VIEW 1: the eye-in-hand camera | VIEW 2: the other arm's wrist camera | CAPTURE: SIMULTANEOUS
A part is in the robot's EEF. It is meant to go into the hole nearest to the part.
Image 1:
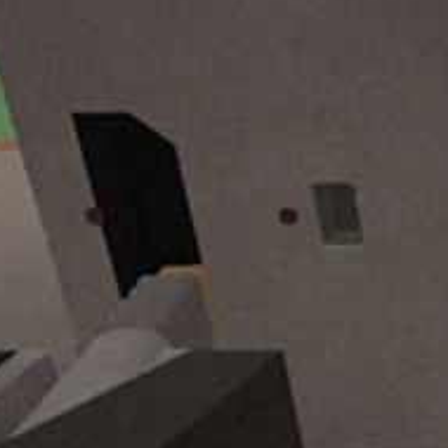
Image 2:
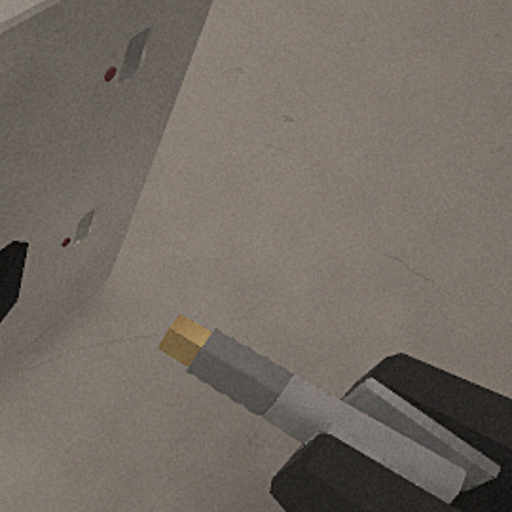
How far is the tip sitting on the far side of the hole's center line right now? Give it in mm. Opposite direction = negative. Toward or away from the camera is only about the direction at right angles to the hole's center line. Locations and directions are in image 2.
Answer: -4.0
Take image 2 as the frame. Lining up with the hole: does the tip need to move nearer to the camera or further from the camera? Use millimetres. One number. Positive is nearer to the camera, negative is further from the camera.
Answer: -4.0
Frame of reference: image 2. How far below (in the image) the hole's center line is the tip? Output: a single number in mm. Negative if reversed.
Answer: 5.7
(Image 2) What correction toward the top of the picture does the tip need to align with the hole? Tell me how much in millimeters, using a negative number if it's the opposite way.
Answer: 5.7
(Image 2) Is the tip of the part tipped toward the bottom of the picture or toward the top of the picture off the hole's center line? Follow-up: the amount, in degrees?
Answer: 6.3° down
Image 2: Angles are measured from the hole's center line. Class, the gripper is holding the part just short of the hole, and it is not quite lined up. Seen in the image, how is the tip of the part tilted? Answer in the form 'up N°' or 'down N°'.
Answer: down 6.3°
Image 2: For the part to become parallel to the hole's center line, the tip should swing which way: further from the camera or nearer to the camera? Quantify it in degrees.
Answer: 5.3° further
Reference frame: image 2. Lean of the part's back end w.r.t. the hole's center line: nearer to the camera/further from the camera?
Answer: further
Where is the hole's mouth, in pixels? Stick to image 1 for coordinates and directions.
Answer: [337, 215]
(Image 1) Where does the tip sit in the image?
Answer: [192, 296]
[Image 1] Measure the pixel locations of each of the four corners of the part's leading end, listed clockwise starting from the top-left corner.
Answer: [163, 266], [206, 264], [220, 325], [179, 327]
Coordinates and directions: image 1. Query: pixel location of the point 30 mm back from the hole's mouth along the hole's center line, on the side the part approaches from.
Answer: [241, 314]
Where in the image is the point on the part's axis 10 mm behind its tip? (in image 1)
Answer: [164, 336]
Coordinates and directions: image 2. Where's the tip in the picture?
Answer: [168, 331]
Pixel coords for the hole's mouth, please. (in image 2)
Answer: [85, 226]
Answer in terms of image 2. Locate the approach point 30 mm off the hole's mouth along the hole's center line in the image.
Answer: [227, 329]
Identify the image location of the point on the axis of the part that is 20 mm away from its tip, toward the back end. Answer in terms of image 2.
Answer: [288, 402]
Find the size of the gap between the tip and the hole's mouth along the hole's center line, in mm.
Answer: 23.8
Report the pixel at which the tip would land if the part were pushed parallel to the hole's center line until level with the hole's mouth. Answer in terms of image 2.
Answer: [58, 248]
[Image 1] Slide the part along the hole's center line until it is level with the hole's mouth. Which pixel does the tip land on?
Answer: [276, 220]
